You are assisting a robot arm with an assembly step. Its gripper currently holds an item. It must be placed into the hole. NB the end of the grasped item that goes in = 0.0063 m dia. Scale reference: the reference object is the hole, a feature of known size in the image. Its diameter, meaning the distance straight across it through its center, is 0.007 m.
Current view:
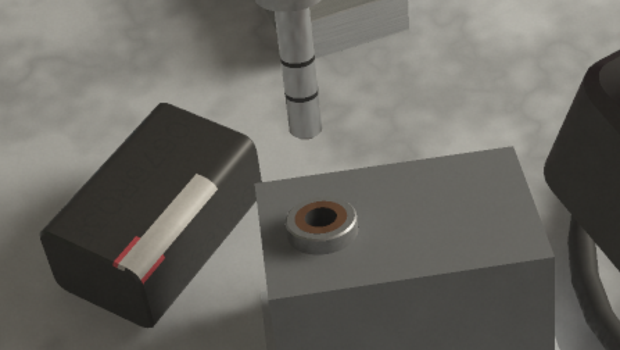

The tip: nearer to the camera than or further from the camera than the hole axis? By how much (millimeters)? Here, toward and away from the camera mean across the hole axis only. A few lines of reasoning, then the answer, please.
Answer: Tip at (306, 133), hole at (320, 217)
Gap along the axis ≈ 33.1 mm
Pushed straight in, it lands at (323, 265)
Its miss has a component of 48.4 px nearer to the camera
Scale that way ≈ 2.94 px/mm
Offset = 48.4 / 2.94 = 16.5 mm
Answer: 16.5 mm nearer
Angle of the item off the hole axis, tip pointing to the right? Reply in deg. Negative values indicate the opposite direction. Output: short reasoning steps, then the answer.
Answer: Tip at (306, 133)
20 mm back along its center line: (295, 42)
If it were straight, that would be at (294, 43)
The difference has a component of 1.4 px to the right
At about 5.45 px/mm, that's 1.4 / 5.45 = 0.3 mm
Its tail end leans asin(0.3 / 20) = 1° that way, so its tip points to the left
Answer: -1
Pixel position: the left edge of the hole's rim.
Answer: (304, 219)
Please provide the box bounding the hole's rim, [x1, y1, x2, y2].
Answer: [304, 207, 336, 227]
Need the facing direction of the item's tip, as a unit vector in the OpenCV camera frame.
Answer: [0.06, 0.79, 0.61]
